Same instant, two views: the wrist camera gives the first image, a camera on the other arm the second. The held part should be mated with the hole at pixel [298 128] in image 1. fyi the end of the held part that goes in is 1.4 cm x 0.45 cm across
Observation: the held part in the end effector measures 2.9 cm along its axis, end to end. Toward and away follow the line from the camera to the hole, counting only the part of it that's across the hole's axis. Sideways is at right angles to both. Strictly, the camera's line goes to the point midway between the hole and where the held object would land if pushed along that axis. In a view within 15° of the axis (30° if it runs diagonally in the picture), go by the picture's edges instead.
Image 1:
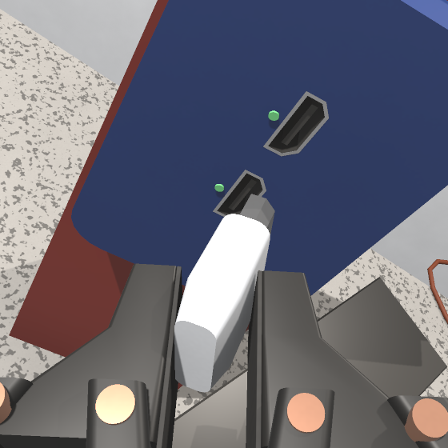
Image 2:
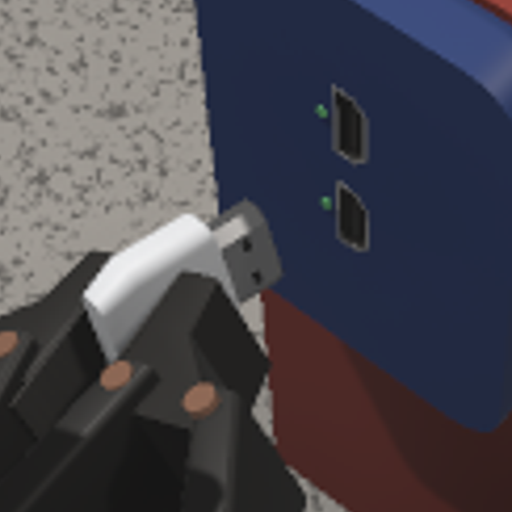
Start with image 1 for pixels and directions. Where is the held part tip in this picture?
(259, 226)
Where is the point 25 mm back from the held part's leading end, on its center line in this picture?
(203, 337)
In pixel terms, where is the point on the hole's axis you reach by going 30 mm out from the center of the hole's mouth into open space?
(277, 253)
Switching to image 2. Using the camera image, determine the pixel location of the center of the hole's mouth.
(350, 129)
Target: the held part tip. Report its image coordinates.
(267, 241)
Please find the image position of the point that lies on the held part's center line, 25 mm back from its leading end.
(126, 328)
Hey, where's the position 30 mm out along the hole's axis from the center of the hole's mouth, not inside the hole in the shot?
(214, 258)
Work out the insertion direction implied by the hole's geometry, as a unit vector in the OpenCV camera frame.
[0.63, -0.61, 0.48]
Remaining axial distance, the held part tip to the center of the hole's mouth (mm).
18.8 mm
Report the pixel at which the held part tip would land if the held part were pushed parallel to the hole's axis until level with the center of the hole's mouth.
(349, 163)
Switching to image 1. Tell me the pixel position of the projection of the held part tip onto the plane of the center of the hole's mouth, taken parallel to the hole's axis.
(273, 155)
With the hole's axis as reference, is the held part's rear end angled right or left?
Left
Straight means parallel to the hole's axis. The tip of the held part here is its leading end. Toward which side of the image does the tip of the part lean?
Right
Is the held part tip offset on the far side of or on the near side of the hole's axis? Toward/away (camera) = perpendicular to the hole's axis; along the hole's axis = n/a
Far side
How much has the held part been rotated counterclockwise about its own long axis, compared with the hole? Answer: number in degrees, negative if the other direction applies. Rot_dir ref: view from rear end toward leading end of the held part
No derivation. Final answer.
23
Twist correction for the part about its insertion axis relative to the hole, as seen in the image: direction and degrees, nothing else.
clockwise 23°
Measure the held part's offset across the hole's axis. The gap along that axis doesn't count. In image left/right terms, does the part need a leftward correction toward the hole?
No
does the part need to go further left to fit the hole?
no
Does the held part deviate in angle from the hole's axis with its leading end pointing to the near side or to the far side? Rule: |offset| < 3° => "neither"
Far side
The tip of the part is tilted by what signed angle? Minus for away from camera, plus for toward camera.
-6°
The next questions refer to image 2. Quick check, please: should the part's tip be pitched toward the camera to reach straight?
No
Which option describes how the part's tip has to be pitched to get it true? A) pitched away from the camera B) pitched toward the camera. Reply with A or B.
A
